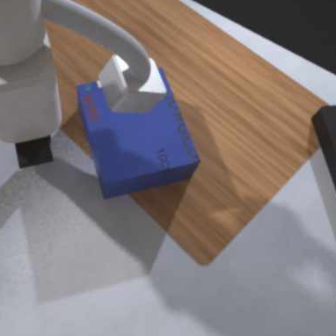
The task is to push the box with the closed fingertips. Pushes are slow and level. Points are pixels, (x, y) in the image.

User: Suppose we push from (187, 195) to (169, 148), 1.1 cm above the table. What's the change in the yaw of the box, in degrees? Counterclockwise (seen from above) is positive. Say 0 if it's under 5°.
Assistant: 14

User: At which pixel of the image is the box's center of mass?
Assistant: (133, 132)

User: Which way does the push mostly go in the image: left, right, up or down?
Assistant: up
